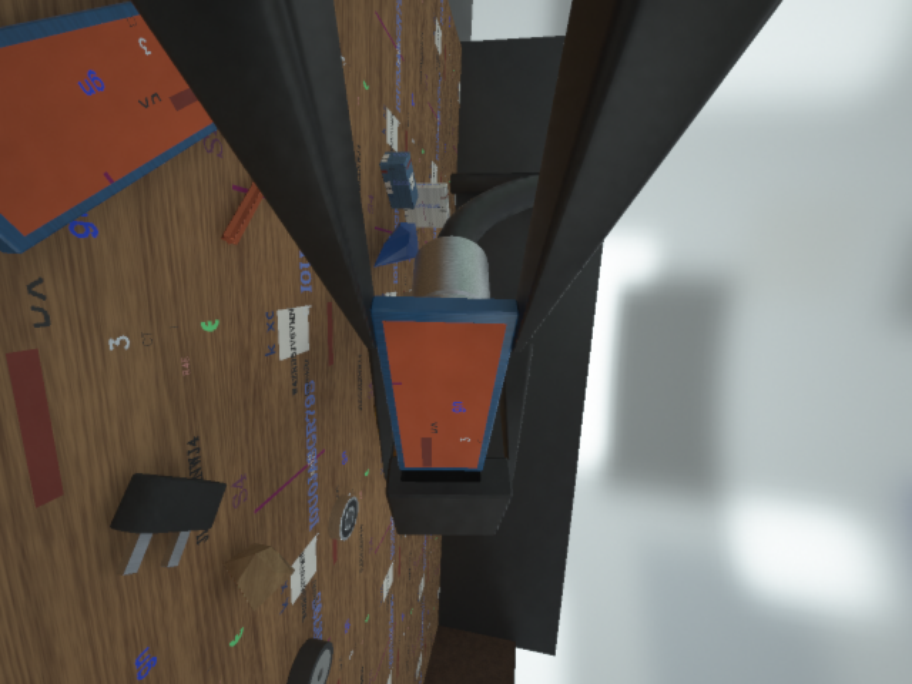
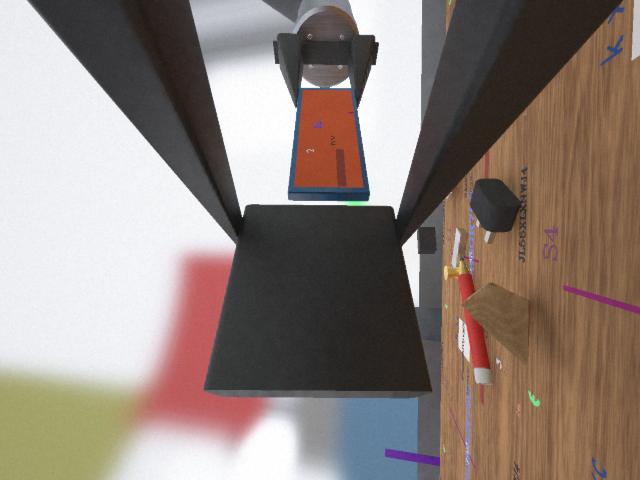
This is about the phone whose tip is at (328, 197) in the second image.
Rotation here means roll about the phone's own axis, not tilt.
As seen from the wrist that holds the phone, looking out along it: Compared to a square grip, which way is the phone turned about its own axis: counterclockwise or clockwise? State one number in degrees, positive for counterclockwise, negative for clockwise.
0
